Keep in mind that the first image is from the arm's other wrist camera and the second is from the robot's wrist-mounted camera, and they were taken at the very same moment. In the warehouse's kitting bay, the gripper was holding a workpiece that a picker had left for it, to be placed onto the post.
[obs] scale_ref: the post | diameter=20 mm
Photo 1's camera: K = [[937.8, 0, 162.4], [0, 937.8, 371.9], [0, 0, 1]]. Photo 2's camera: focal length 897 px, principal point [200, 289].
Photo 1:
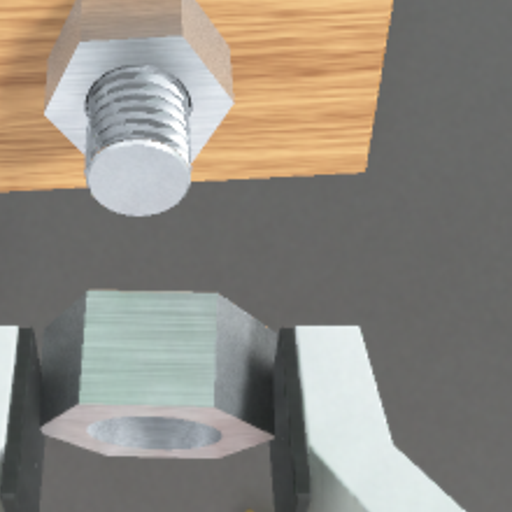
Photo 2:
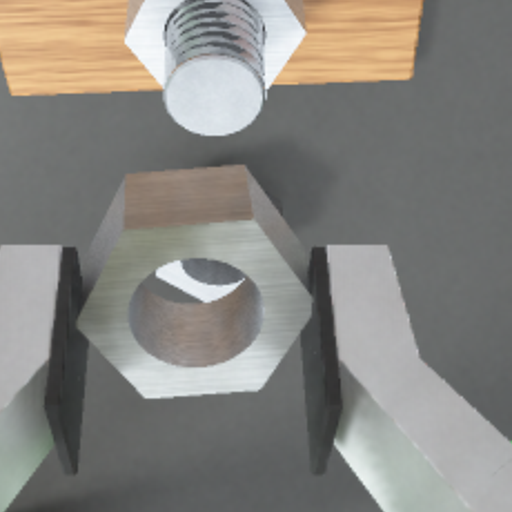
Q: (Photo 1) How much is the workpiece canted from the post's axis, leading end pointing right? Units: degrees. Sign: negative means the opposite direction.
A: 3

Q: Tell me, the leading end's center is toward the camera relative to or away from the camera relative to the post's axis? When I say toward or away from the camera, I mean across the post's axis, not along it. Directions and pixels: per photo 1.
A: toward

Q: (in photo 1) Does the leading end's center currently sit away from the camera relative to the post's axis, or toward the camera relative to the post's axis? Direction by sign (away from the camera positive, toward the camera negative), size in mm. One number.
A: -3.7

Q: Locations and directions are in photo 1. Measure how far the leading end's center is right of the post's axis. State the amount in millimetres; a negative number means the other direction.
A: 3.5

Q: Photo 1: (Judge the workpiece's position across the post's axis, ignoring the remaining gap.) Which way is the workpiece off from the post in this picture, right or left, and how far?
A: Right, 3.5 mm

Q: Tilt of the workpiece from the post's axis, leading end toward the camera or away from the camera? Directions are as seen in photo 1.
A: toward

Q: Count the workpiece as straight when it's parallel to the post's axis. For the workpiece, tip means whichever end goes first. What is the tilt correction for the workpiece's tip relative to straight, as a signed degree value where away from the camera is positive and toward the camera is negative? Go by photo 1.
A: +15°
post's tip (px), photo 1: [138, 181]
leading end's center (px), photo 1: [159, 329]
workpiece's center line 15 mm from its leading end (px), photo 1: [155, 421]
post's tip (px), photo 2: [214, 99]
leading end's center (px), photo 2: [192, 254]
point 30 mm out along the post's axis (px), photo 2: [213, 213]
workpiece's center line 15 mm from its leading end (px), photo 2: [195, 307]
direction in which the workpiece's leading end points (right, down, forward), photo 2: [-0.04, -0.58, 0.82]
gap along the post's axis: 35.8 mm
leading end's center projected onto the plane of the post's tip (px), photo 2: [195, 114]
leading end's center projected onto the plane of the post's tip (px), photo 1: [157, 167]
